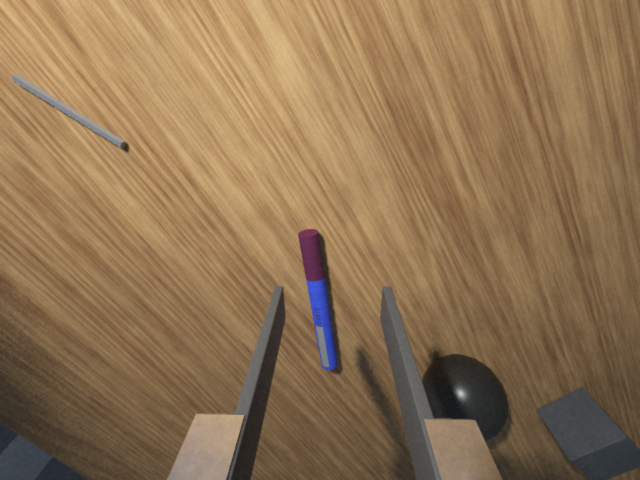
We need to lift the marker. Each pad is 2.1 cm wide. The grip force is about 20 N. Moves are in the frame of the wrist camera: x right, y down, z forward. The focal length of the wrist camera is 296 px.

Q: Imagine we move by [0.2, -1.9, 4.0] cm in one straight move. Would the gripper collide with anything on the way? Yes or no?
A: No

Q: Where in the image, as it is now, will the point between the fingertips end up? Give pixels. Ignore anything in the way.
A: [332, 260]

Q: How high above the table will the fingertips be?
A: 5.0 cm
